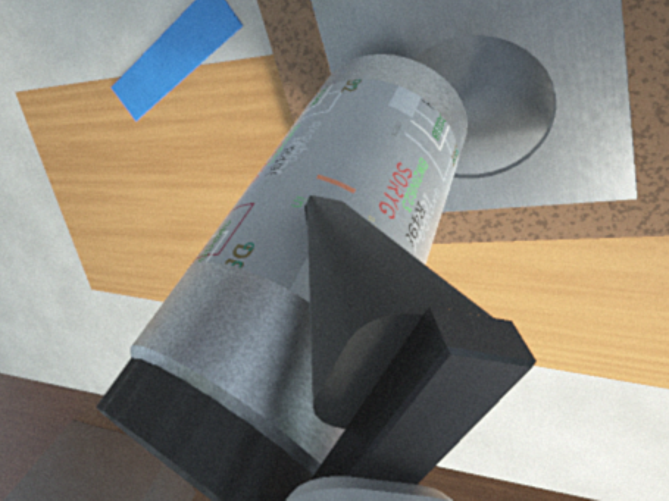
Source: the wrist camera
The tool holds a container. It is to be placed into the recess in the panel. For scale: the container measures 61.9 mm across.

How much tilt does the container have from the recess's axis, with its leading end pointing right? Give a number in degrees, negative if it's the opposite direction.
6
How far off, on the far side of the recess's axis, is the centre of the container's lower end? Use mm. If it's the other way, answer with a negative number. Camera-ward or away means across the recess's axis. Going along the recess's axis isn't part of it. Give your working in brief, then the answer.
Leading end at (389, 116), recess at (465, 111)
Gap along the axis ≈ 15.4 mm
Pushed straight in, it lands at (394, 106)
Its miss has a component of 6.7 px away from the camera
Scale that way ≈ 2.17 px/mm
Offset = 6.7 / 2.17 = 3.1 mm
So: 3.1
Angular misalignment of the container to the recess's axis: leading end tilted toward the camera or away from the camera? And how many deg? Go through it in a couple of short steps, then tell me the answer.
If it were straight, the container would be seen about 20° from end-on
It's seen about 40° from end-on
Its rear end leans 40 - 20 = 20° away from the camera, so its leading end points toward the camera
So: toward, 20 degrees
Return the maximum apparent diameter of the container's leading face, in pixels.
140 px
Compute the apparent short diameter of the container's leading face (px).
106 px
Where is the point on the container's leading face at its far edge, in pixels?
(383, 163)
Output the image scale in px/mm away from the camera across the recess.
2.3
